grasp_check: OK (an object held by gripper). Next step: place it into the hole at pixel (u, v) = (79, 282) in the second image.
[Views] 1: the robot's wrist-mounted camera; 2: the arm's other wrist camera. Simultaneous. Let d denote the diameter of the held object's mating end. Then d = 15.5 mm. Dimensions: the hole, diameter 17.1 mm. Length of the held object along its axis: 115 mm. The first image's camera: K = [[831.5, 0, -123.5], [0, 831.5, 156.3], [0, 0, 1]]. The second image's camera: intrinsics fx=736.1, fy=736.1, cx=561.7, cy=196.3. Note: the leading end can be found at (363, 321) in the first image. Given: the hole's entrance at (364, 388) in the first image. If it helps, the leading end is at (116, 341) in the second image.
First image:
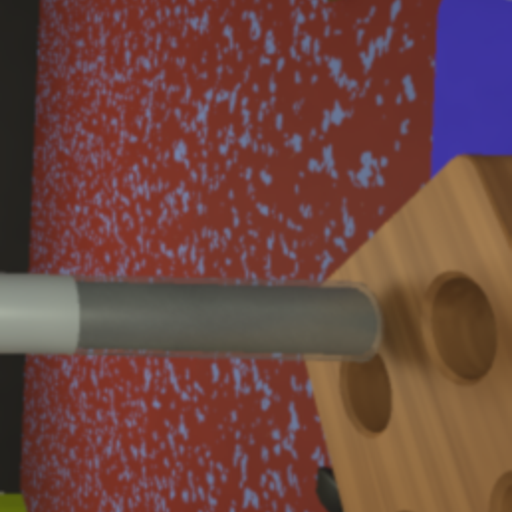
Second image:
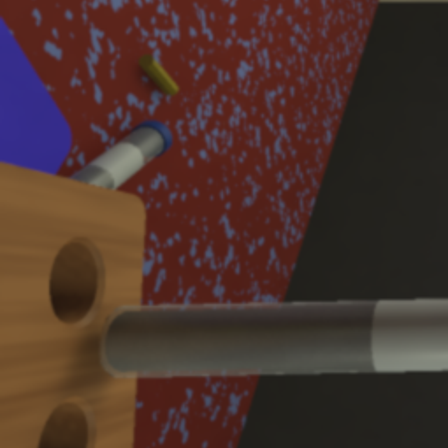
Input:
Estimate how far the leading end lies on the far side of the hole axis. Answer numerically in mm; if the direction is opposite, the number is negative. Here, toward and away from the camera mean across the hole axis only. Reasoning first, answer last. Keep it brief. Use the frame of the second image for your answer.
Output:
The second image: leading end at (116, 341), hole at (79, 282)
The first image: leading end at (363, 321), hole at (364, 388)
Let g be the gap along the axis, d the offset away from the second image's camera, and s the offset downward in the second image
s ≈ 12.7 mm
In the second image it looks 7.5 mm out along the axis: 0.86 g + 0.51 d - 0.02 s = 7.5
In the first image it looks -12.8 mm across the axis (down is positive): -0.95 d - 0.3 s = -12.8
Solving: g = 3.4 mm, d = 9.5 mm
So: 9.5
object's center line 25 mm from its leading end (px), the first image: (235, 318)
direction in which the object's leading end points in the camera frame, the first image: [1.00, 0.02, -0.03]
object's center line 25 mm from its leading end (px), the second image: (232, 339)
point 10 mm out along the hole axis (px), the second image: (128, 281)
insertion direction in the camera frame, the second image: [-1.00, 0.01, -0.04]
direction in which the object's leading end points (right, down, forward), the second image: [-1.00, 0.01, -0.04]
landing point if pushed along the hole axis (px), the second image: (100, 342)
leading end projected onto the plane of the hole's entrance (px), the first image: (381, 321)
